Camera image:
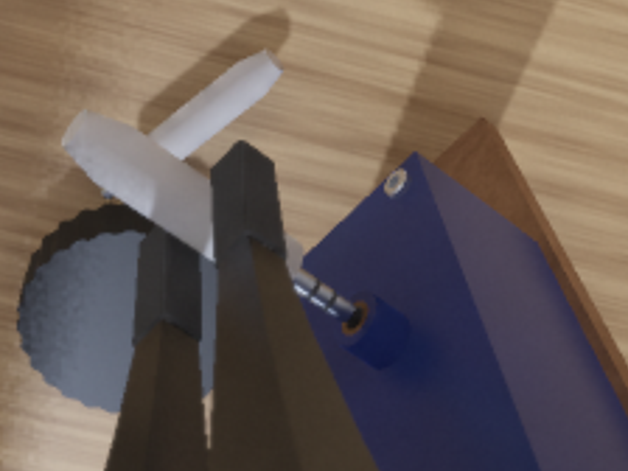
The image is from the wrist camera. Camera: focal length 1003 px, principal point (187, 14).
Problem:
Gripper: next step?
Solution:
It's lined up and straight, so guide it straight in.

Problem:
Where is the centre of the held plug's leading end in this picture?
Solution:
(349, 313)

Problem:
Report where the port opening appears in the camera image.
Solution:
(354, 318)

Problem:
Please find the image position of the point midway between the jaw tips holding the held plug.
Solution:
(205, 203)

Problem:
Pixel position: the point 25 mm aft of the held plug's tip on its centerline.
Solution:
(227, 231)

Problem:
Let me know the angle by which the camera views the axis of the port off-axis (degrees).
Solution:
58

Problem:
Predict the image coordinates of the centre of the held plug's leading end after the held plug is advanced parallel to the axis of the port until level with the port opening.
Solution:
(355, 318)
